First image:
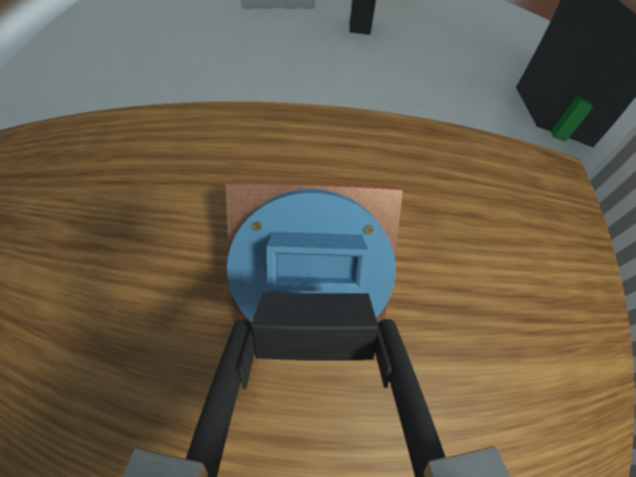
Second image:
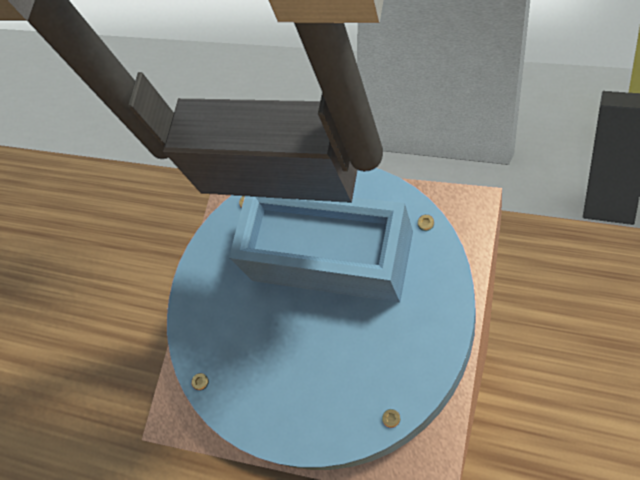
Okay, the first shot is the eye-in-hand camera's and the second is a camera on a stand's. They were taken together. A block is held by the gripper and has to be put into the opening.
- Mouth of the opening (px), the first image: (316, 270)
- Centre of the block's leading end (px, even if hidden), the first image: (315, 308)
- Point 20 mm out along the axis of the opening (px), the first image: (317, 286)
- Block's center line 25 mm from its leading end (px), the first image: (314, 339)
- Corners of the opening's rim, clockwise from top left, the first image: (275, 255), (358, 257), (356, 284), (276, 282)
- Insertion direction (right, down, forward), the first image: [-0.01, -0.33, 0.94]
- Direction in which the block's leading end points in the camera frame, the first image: [0.01, -0.31, 0.95]
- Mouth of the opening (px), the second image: (315, 230)
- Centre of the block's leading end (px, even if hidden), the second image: (280, 173)
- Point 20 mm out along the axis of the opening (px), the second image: (302, 209)
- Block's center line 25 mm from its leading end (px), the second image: (253, 132)
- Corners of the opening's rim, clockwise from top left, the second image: (257, 200), (387, 215), (377, 263), (245, 245)
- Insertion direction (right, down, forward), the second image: [0.22, 0.35, 0.91]
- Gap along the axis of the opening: 44.4 mm
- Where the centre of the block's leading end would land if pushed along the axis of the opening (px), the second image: (313, 227)
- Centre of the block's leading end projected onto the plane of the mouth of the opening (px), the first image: (315, 268)
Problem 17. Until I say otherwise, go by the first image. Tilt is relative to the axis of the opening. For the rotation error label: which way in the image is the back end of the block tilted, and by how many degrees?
Left, 2°
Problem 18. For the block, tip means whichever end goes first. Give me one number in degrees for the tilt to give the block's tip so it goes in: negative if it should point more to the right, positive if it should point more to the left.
+2°
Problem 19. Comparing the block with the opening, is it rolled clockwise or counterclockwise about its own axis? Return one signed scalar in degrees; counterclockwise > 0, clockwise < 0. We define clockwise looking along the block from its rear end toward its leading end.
2
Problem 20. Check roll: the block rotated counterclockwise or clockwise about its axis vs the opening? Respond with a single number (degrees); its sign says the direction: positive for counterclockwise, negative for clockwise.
2
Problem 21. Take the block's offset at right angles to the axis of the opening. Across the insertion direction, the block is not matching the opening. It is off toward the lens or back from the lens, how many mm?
Toward the lens, 1.2 mm.
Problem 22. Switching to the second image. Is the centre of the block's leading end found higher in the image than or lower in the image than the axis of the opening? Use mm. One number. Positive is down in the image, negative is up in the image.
-1.4
